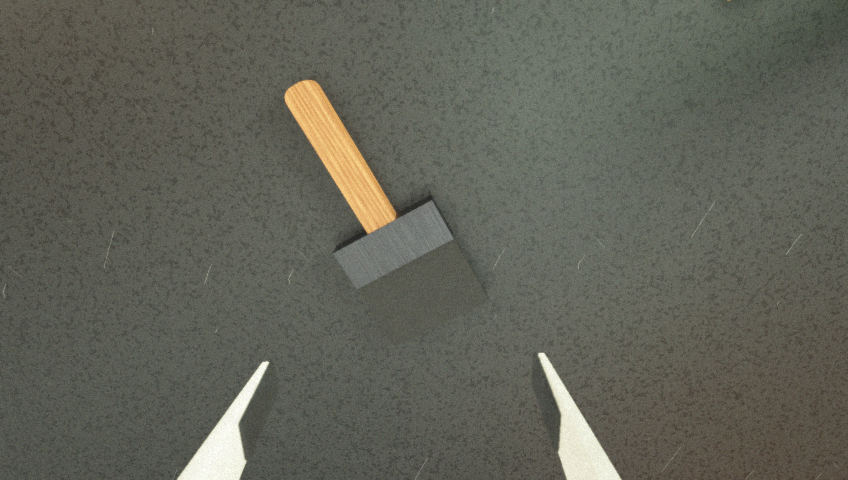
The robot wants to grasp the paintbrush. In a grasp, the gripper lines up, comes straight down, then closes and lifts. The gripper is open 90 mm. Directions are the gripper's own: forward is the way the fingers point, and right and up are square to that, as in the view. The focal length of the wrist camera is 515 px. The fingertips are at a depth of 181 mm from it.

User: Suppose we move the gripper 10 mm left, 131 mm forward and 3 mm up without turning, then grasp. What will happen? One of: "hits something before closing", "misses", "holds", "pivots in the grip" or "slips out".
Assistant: holds

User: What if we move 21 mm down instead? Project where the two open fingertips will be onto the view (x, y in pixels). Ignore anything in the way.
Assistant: (284, 423) and (529, 416)

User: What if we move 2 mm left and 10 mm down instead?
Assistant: (273, 398) and (524, 390)

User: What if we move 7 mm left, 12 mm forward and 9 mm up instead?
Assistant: (264, 335) and (507, 327)

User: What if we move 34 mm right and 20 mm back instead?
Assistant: (368, 409) and (653, 400)

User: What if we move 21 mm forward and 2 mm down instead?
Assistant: (291, 348) and (521, 341)

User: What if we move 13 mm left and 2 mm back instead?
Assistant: (239, 379) and (496, 371)

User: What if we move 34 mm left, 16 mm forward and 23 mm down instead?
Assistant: (210, 402) and (435, 395)
